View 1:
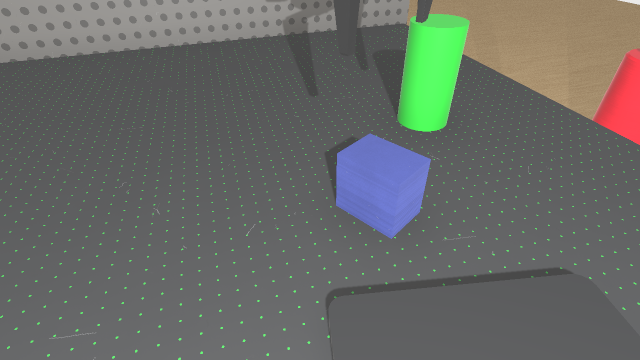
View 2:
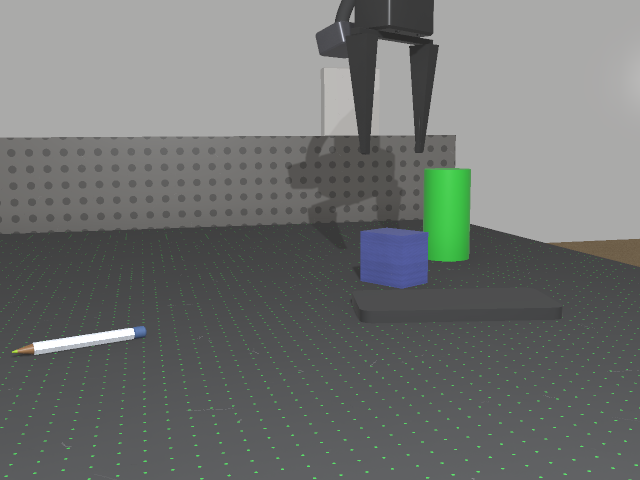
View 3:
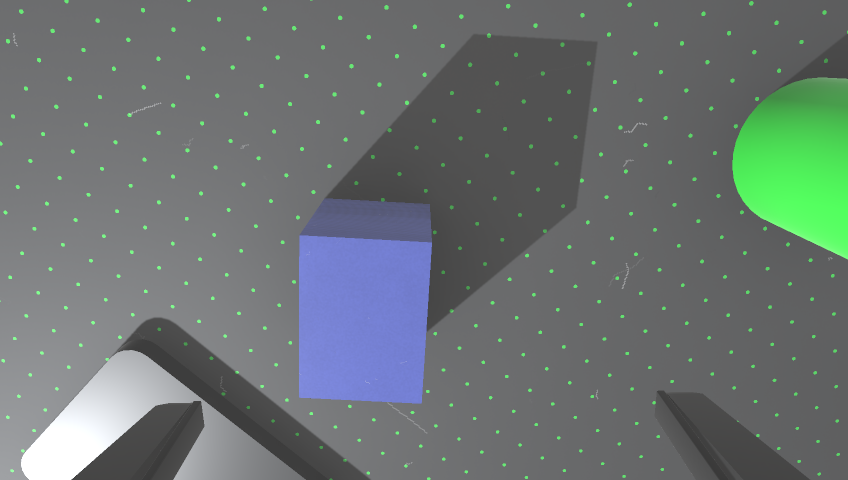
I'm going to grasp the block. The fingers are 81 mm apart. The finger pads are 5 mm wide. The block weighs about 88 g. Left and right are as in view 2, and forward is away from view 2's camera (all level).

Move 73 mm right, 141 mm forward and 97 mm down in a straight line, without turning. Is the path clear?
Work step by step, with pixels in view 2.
Path of the gripper's tip: (393, 153) to (442, 233)
Height above the table: 123 mm to 25 mm
After 75 mm, a finger hits the cylinder at (438, 170).
Answer: No.
